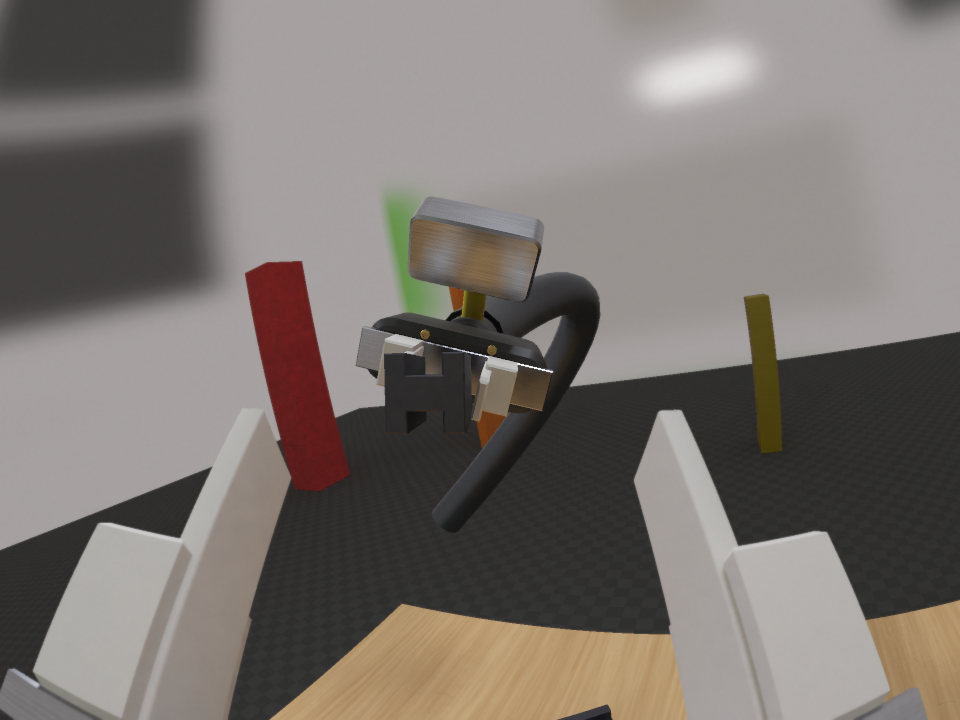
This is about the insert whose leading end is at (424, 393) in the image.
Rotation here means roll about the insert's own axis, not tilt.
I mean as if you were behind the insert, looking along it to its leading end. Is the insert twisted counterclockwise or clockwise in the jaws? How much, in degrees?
14.5° clockwise

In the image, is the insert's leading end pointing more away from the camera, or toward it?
Toward

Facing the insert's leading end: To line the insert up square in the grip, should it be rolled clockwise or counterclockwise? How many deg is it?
14.5° clockwise

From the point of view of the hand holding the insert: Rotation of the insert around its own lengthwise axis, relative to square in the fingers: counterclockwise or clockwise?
Clockwise

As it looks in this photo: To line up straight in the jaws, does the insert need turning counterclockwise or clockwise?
Clockwise
